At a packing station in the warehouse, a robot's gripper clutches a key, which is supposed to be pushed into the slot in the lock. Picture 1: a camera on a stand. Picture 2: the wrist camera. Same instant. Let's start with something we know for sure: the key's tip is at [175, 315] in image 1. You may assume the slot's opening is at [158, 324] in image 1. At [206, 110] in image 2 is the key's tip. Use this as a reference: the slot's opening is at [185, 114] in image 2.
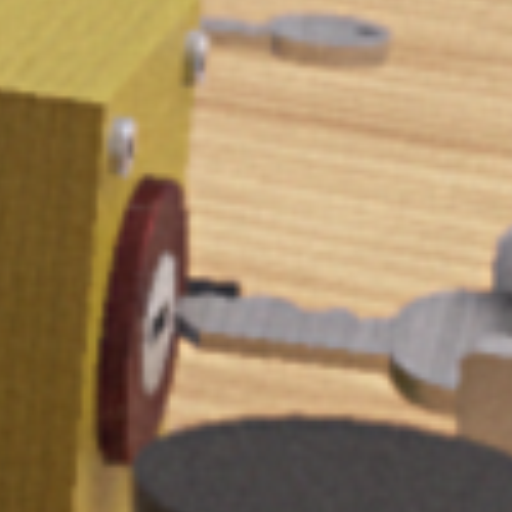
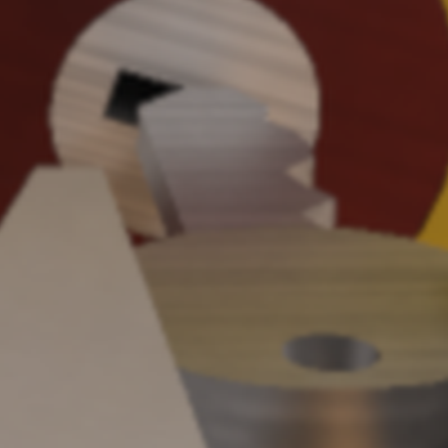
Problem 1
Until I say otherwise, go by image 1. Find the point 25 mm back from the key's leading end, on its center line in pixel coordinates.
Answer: [425, 347]
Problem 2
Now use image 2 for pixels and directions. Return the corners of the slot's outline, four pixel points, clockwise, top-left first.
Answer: [118, 66], [269, 110], [250, 160], [101, 117]
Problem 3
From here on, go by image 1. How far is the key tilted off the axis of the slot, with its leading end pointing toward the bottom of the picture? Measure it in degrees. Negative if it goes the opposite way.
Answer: 1
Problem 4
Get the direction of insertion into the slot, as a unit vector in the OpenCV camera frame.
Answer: [-0.98, -0.16, 0.14]
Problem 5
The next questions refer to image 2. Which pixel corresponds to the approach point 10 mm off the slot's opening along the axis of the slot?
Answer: [204, 178]
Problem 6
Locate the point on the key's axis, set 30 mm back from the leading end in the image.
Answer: [304, 337]
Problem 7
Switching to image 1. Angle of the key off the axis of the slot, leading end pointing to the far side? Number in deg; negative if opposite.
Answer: -2
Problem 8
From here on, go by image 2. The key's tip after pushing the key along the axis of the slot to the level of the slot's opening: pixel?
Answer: [203, 101]
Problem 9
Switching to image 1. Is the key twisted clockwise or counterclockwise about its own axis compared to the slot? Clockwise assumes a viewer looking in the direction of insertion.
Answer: Counterclockwise
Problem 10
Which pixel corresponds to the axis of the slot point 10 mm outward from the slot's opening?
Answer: [257, 338]
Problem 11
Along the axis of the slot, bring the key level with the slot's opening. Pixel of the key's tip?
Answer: [160, 313]
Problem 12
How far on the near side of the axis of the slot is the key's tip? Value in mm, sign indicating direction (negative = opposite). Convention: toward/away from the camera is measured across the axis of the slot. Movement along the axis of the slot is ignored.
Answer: -0.4
